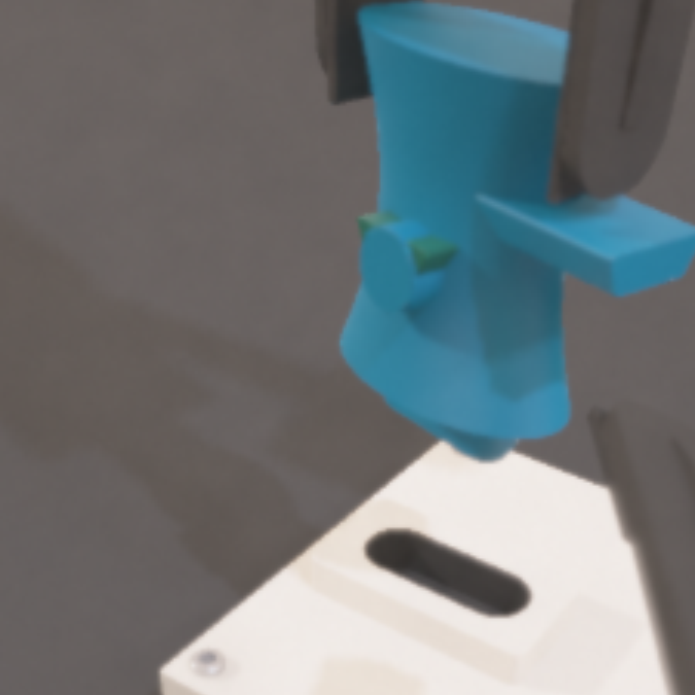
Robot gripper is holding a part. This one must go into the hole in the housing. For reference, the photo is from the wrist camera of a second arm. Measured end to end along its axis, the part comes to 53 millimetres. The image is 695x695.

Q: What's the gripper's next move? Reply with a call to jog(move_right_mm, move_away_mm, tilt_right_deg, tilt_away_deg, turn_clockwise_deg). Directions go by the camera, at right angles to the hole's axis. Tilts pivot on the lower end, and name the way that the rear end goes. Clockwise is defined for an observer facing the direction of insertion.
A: jog(2.6, 4.6, -2, -2, -16)
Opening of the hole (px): (446, 570)
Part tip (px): (444, 425)
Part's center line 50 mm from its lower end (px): (491, 69)
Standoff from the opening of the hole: 32.0 mm
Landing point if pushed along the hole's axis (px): (429, 586)
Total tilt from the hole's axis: 3°
